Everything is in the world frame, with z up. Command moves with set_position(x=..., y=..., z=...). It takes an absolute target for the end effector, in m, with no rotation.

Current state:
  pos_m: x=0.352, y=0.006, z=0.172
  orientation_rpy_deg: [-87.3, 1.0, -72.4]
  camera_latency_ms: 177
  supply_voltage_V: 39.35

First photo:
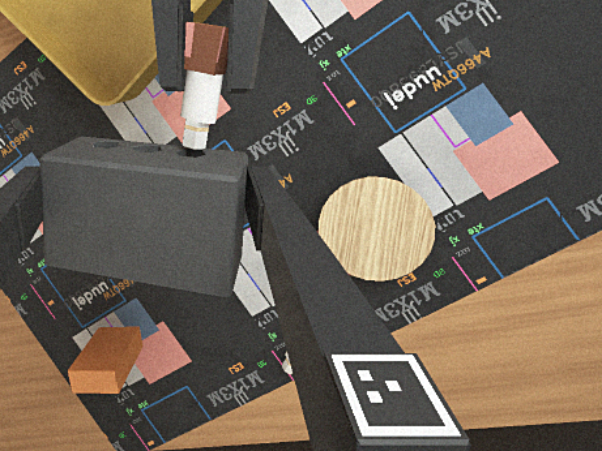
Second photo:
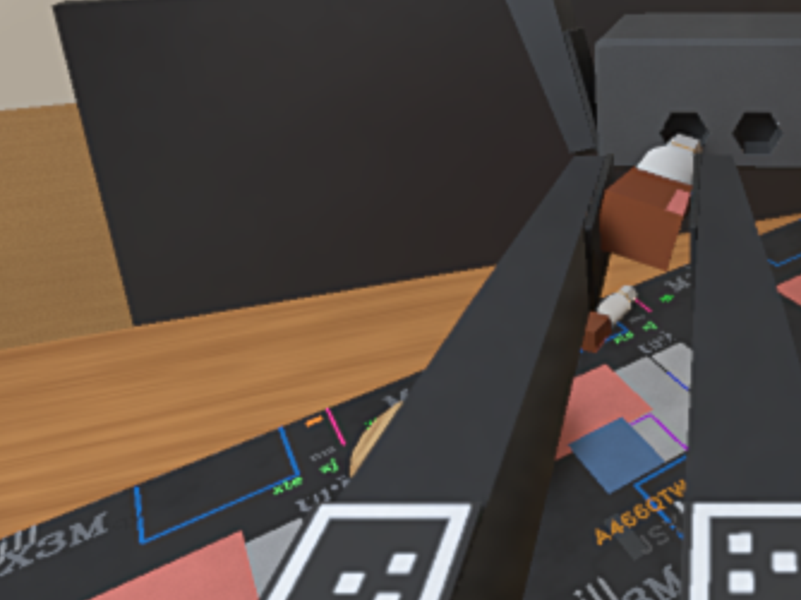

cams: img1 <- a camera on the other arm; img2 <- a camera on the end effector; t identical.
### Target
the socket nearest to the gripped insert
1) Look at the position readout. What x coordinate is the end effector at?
0.352

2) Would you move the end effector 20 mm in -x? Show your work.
Now at x=0.352, y=0.006, z=0.172
Move by x=-0.020, y=0.000, z=0.000
x: 0.352 - 0.020 = 0.332
y: 0.006 + 0.000 = 0.006
z: 0.172 + 0.000 = 0.172
=> set_position(x=0.332, y=0.006, z=0.172)
